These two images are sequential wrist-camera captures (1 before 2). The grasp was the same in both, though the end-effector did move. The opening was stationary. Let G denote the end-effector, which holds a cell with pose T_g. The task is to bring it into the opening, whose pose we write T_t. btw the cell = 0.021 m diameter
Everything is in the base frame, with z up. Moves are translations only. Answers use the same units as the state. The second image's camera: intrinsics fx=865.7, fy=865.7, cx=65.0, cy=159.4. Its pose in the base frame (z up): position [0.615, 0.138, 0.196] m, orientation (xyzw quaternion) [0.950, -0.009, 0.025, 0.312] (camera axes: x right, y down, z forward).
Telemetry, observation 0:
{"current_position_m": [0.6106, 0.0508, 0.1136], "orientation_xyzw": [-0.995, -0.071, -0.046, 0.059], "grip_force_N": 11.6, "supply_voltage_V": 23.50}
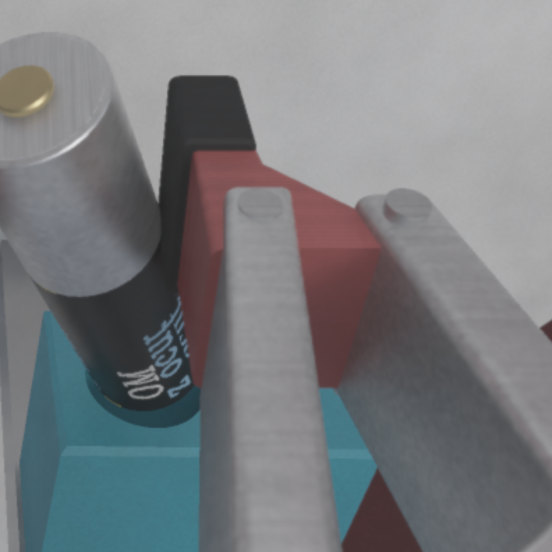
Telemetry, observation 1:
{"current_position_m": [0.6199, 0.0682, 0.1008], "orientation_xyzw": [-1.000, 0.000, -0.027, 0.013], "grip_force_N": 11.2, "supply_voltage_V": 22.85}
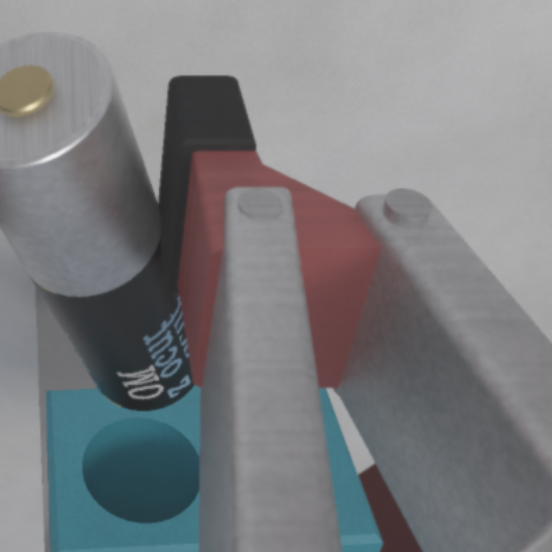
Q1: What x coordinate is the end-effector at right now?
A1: 0.6199
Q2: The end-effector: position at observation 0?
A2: [0.6106, 0.0508, 0.1136]
